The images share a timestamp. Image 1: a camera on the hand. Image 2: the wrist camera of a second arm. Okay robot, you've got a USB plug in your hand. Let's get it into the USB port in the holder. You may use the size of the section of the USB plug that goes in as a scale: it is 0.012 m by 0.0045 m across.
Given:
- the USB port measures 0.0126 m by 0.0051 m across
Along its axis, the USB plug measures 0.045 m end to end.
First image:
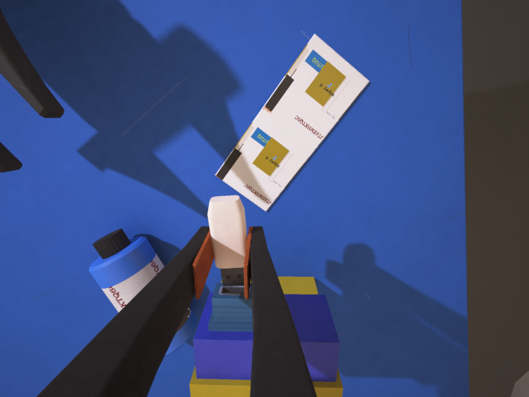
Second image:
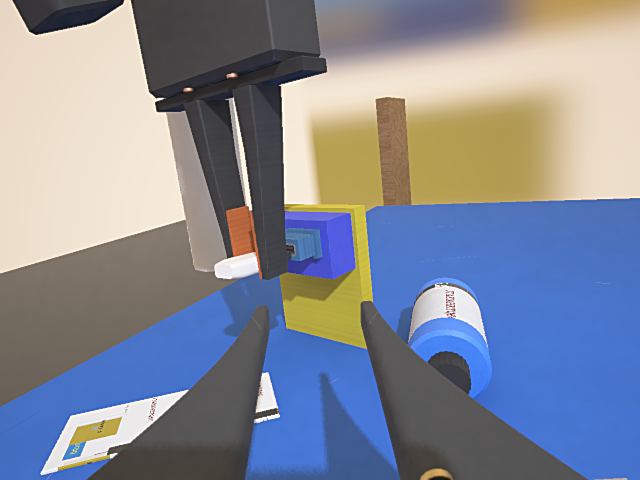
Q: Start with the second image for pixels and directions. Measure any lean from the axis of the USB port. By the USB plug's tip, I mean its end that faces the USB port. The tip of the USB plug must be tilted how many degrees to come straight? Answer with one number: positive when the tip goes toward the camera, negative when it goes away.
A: +5°

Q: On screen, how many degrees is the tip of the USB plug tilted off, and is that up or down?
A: 4°, down

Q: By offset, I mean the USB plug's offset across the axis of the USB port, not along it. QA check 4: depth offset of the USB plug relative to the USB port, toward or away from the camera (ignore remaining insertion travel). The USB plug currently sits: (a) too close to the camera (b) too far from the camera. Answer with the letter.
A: b

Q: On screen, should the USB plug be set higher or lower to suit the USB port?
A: higher

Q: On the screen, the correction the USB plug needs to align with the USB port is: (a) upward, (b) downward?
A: (a) upward

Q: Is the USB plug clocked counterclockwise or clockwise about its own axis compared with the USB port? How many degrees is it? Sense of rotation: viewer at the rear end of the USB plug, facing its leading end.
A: counterclockwise, 1°
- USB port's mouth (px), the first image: (234,290)
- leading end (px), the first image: (235,283)
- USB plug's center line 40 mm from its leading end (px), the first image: (225,209)
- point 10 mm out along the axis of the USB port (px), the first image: (233,272)
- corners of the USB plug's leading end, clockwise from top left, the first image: (224,280), (247,279), (247,285), (222,286)
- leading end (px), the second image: (283,254)
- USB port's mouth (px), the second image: (286,249)
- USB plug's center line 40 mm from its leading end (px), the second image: (231,269)
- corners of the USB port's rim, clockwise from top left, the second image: (277,244), (293,245), (294,254), (278,252)
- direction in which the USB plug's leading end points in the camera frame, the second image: [0.59, -0.16, 0.79]
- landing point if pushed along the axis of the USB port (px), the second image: (286,253)
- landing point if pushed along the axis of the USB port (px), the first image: (235,287)

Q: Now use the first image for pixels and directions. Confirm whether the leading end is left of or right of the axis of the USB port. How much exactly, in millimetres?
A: right, 0.6 mm

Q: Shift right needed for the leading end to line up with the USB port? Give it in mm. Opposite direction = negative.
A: -0.6
